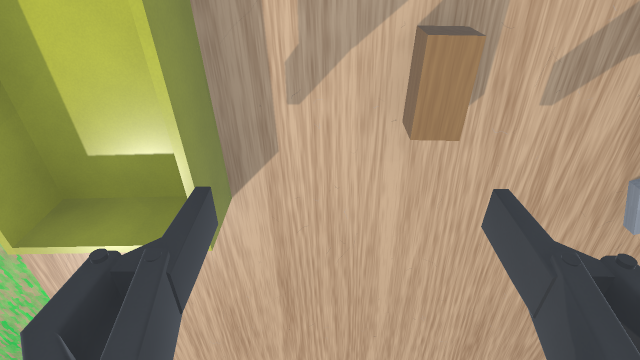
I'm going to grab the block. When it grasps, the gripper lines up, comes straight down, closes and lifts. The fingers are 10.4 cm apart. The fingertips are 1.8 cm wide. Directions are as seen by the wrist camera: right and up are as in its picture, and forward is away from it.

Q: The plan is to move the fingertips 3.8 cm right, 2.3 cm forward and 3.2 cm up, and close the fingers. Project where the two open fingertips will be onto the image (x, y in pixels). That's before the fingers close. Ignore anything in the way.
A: (314, 131) and (548, 132)

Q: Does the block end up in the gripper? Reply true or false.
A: true

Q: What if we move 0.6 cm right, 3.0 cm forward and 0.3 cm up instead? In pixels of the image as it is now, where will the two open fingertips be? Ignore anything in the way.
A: (246, 194) and (470, 196)

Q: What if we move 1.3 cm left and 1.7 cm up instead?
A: (181, 161) and (452, 163)

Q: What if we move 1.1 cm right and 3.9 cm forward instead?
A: (260, 200) and (472, 202)

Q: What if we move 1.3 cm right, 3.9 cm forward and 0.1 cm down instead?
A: (265, 201) and (476, 203)
